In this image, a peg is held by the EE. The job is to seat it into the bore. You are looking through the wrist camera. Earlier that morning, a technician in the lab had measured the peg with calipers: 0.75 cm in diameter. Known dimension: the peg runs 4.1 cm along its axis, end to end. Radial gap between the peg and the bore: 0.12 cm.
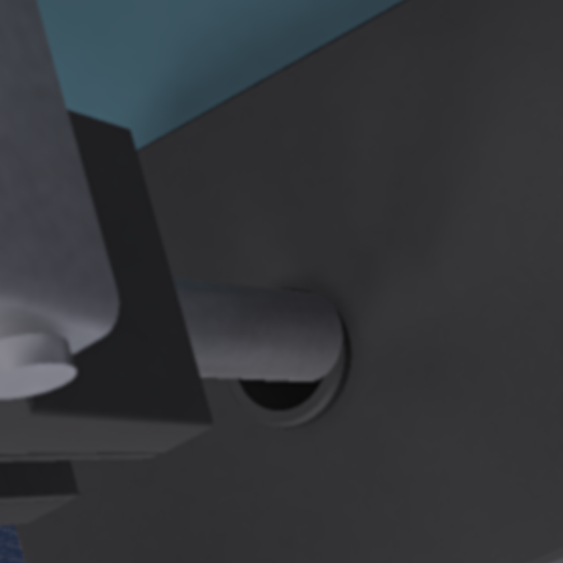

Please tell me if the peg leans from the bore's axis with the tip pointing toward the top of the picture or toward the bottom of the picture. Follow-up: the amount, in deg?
Up, 5°
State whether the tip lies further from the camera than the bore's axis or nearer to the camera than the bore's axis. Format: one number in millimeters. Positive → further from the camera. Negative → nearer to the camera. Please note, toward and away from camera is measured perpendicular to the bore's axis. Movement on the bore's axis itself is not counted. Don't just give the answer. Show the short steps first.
Tip at (316, 337), bore at (280, 356)
Gap along the axis ≈ 6.1 mm
Pushed straight in, it lands at (356, 345)
Its miss has a component of 72.5 px nearer to the camera
Scale that way ≈ 9.52 px/mm
Offset = 72.5 / 9.52 = 7.6 mm
So: -7.6
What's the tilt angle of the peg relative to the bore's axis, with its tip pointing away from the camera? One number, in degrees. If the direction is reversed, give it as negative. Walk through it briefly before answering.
Tip at (316, 337)
10 mm back along its center line: (228, 330)
If it were straight, that would be at (243, 322)
The difference has a component of 13.9 px further from the camera
At about 10.58 px/mm, that's 13.9 / 10.58 = 1.3 mm
Its tail end leans asin(1.3 / 10) = 7° that way, so its tip points nearer to the camera
So: -7
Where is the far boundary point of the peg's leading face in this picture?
(293, 332)
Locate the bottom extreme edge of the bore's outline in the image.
(270, 410)
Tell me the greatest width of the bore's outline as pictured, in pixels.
109 px
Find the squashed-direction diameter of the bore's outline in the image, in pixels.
92 px
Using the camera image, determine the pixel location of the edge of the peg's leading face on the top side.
(320, 306)
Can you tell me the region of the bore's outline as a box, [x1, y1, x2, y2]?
[234, 302, 328, 411]
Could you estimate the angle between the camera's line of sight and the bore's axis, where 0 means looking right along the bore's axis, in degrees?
36°
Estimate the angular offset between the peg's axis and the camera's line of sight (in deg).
42°
